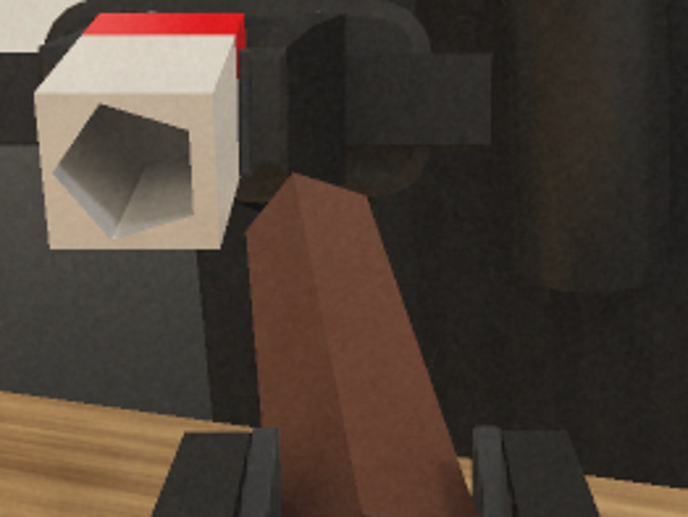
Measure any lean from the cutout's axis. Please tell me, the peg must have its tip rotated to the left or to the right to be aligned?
To the right.

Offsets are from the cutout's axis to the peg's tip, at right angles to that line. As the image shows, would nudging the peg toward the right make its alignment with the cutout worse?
Yes

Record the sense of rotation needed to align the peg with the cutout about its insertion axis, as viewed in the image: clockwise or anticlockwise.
anticlockwise

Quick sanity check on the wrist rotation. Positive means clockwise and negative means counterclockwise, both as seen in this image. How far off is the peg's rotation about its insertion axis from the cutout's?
3°

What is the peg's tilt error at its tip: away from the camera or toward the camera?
The tip is off by 4° away from the camera.

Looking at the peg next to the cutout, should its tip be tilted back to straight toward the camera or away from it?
Its tip should be tilted back toward the camera.

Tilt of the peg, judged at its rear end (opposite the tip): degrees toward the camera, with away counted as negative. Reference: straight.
4°
